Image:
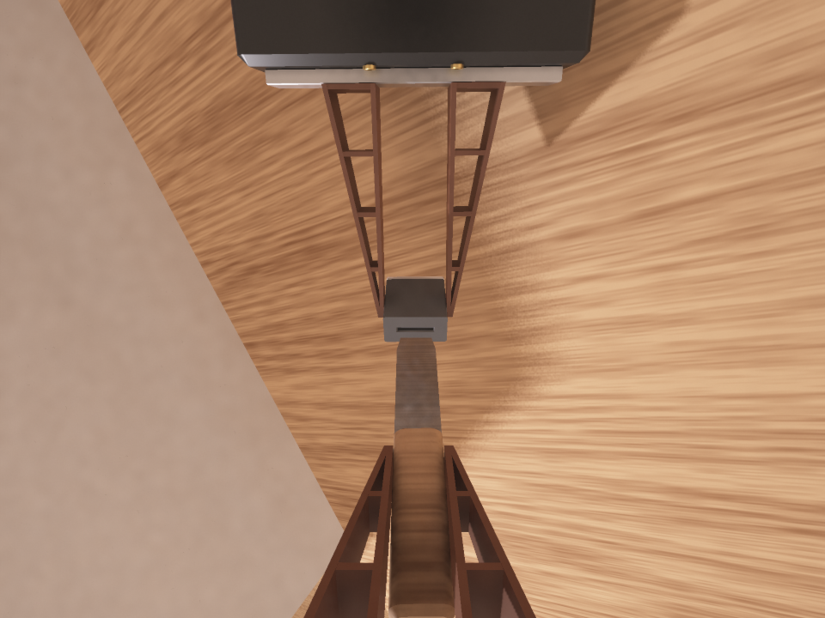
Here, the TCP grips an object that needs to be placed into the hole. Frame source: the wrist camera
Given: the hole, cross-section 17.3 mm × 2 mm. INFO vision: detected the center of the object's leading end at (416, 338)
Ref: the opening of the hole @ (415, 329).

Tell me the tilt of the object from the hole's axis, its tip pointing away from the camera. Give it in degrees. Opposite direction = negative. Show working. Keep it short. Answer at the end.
Tip at (416, 338)
50 mm back along its center line: (417, 427)
If it were straight, that would be at (416, 429)
The difference has a component of 2.2 px towards the camera
At about 1.87 px/mm, that's 2.2 / 1.87 = 1.2 mm
Its back end leans asin(1.2 / 50) = 1° that way, so its tip points away from the camera
=> 1

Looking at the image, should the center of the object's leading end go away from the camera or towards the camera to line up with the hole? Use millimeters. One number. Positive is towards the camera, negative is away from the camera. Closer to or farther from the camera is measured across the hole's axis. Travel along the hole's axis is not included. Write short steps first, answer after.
Tip at (416, 338), hole at (415, 329)
Gap along the axis ≈ 18.0 mm
Pushed straight in, it lands at (415, 313)
Its miss has a component of 16.3 px towards the camera
Scale that way ≈ 1.67 px/mm
Offset = 16.3 / 1.67 = 9.8 mm
=> -9.8

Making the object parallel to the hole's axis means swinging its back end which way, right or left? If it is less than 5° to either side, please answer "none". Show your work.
Tip at (416, 338)
50 mm back along its center line: (417, 427)
If it were straight, that would be at (416, 429)
The difference has a component of 1.8 px right
At about 2.85 px/mm, that's 1.8 / 2.85 = 0.6 mm
Its back end leans asin(0.6 / 50) = 1° that way, so its tip points left
=> none

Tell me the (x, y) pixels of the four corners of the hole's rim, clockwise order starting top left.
(397, 328), (433, 327), (433, 331), (397, 331)

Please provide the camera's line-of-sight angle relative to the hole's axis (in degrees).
39°

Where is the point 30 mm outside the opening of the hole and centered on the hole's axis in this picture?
(415, 373)

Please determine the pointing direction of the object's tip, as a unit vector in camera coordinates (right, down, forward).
[-0.01, -0.57, 0.82]

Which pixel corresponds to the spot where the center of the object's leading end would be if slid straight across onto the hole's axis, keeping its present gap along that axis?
(415, 354)
